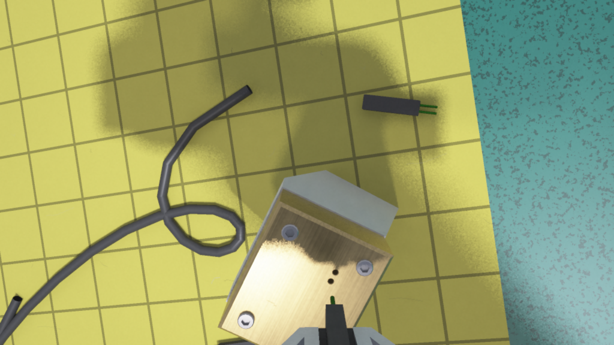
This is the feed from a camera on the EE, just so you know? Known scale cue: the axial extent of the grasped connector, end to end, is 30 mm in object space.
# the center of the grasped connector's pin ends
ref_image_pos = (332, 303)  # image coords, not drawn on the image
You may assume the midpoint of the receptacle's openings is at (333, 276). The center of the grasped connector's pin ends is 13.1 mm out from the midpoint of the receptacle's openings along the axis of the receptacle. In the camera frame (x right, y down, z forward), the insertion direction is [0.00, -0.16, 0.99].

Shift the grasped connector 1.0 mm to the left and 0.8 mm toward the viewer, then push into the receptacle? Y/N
No. That move goes the wrong way. Turn the grasped connector 26 deg clockwise, as seen from its rear end. Shift the grasped connector 1.0 mm to the right and 0.8 mm toward the viewer. Then guide it straight in.
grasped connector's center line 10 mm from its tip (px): (334, 324)
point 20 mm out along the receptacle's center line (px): (338, 313)
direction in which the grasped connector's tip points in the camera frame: [0.00, -0.16, 0.99]
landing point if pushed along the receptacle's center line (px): (329, 280)
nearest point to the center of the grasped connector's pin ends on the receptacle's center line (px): (336, 299)
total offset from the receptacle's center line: 1.3 mm
